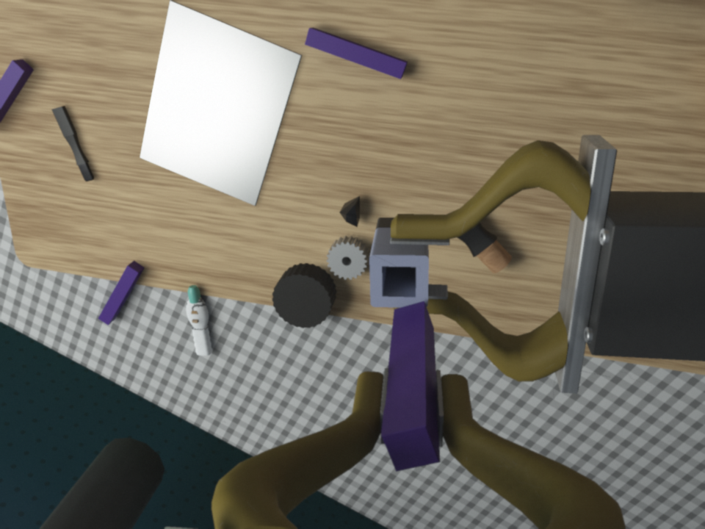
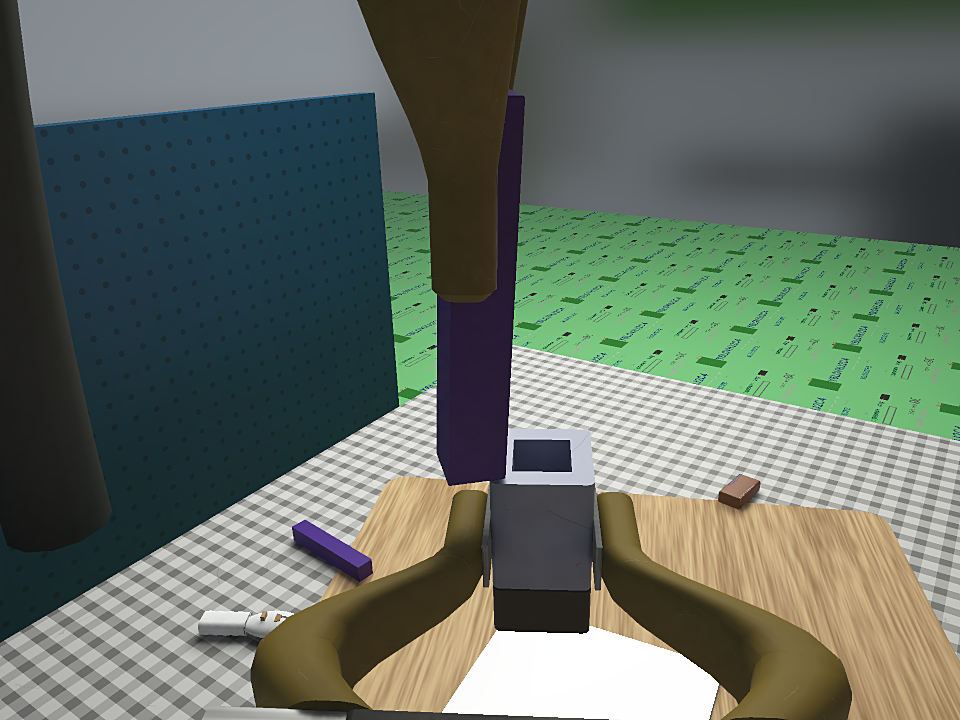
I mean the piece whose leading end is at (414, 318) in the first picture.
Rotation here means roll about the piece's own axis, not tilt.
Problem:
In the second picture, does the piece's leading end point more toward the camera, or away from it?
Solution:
away
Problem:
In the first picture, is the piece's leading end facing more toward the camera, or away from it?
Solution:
away
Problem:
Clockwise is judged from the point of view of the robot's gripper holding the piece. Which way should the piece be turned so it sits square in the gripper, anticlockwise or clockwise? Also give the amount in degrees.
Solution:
clockwise, 19°
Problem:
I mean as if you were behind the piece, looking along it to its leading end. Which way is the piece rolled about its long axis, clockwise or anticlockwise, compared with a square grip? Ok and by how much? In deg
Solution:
anticlockwise, 19°
